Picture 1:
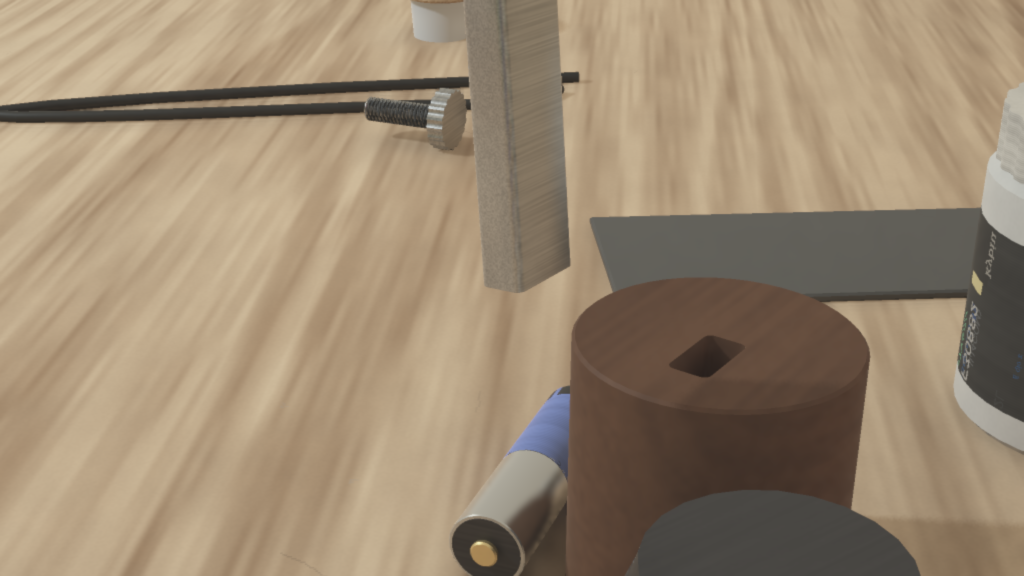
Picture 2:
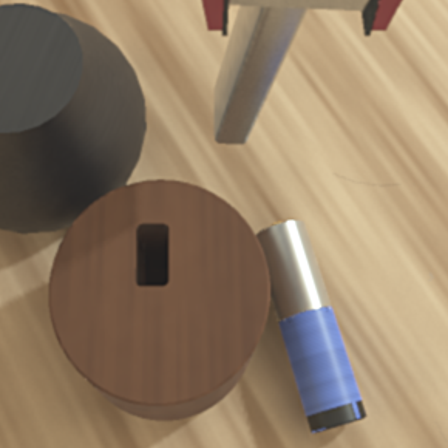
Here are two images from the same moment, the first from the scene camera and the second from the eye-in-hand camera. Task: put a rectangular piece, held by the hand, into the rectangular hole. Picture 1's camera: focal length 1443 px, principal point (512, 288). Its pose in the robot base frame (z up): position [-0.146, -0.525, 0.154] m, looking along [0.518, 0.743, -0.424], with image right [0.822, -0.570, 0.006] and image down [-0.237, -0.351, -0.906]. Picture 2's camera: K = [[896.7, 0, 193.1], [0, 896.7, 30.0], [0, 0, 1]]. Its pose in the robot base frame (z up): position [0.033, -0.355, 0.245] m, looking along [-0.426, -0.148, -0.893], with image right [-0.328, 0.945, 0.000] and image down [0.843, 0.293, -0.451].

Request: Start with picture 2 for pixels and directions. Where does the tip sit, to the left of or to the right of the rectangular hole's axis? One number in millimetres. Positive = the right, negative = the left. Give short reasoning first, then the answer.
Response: Tip at (230, 113), rectangular hole at (152, 254)
Gap along the axis ≈ 18.8 mm
Pushed straight in, it lands at (227, 143)
Its miss has a component of 76.1 px to the right
Scale that way ≈ 4.45 px/mm
Offset = 76.1 / 4.45 = 17.1 mm
Answer: 17.1

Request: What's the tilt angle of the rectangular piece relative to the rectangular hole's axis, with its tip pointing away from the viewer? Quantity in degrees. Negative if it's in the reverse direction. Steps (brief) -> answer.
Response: If it were straight, the rectangular piece would be seen about 22° from end-on
It's seen about 22° from end-on
Its rear end leans 22 - 22 = 0°
Answer: 0

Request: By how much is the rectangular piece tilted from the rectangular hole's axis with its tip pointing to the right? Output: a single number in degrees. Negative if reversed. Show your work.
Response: Tip at (230, 113)
30 mm back along its center line: (252, 56)
If it were straight, that would be at (236, 53)
The difference has a component of 15.6 px to the right
At about 5.48 px/mm, that's 15.6 / 5.48 = 2.8 mm
Its rear end leans asin(2.8 / 30) = 5° that way, so its tip points to the left
Answer: -5

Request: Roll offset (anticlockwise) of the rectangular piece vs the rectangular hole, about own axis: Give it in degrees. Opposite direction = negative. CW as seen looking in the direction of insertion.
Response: -1

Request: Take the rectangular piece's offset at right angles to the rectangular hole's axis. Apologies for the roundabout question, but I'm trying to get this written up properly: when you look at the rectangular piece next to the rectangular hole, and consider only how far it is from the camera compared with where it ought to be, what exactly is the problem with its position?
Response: It's too far from the camera

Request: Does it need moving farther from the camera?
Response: No.
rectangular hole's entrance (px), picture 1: (707, 355)
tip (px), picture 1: (527, 274)
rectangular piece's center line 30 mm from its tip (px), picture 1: (515, 71)
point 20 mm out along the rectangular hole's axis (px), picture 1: (715, 239)
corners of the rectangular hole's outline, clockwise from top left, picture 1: (665, 366), (708, 333), (748, 346), (707, 379)
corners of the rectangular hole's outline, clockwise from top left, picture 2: (136, 223), (169, 223), (169, 286), (135, 286)
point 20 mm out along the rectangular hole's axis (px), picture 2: (148, 231)
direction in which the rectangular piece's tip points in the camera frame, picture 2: [-0.10, 0.43, 0.90]
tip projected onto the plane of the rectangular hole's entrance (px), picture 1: (526, 387)
